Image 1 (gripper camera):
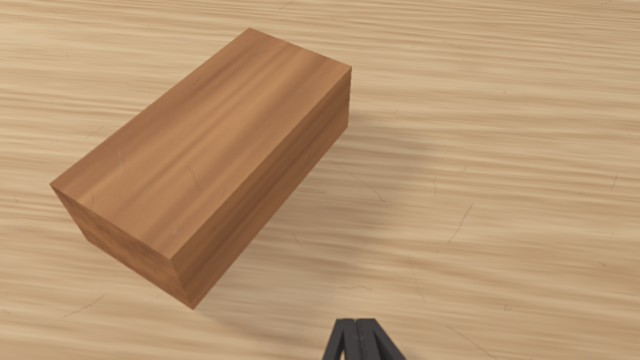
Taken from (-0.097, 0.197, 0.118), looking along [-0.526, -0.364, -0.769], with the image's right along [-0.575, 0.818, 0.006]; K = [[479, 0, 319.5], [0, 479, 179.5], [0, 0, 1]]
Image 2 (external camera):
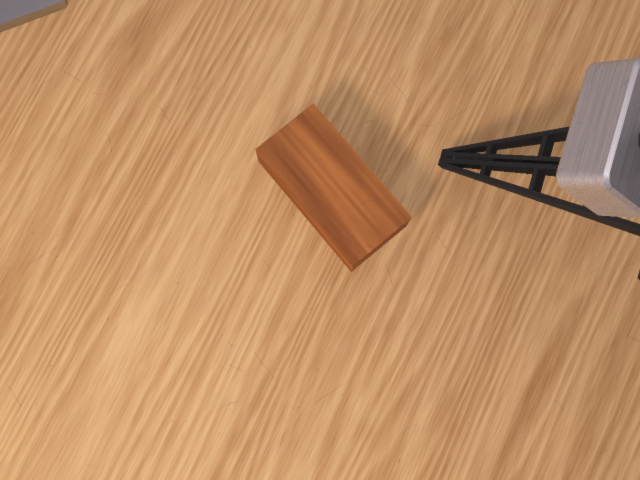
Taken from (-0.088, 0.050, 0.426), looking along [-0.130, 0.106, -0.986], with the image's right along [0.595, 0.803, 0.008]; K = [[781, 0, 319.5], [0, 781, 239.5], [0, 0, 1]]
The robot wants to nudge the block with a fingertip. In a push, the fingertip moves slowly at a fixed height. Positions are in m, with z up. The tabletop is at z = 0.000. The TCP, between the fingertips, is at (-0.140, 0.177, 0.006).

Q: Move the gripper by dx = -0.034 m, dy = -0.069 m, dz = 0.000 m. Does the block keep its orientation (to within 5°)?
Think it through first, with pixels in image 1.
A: The push goes from (355, 327) to (234, 130).
In image 1, it goes mostly up.
The center of mass is at (224, 150). Projected to the push's height, it's at (228, 165).
The push's line passes right of the center of mass.
Pushing up, right of the center of mass, turns it counterclockwise.
Answer: No

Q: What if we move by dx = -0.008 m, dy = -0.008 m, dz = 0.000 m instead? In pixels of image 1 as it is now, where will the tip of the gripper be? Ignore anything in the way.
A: (348, 285)

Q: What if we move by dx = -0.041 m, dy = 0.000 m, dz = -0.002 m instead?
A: (431, 217)
